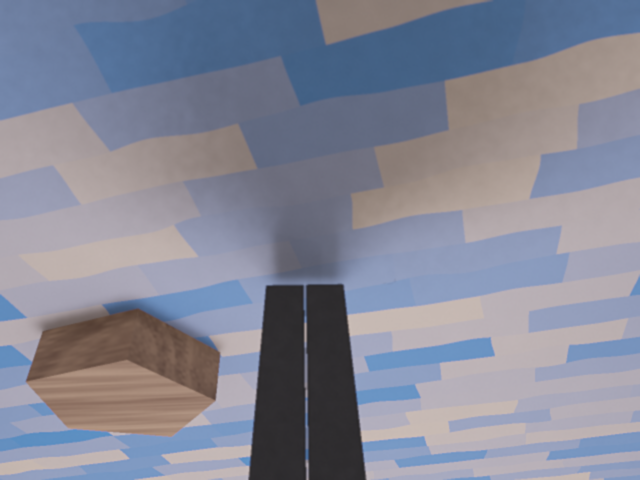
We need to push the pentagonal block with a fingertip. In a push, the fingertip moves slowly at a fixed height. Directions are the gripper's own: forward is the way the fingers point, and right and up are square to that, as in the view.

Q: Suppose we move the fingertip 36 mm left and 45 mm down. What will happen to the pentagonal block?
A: It slides, and turns clockwise by about 40° (seen from above).

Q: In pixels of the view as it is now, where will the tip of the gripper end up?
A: (174, 401)

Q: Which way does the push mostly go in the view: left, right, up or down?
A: left

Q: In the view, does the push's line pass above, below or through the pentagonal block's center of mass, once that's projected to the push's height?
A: Below it
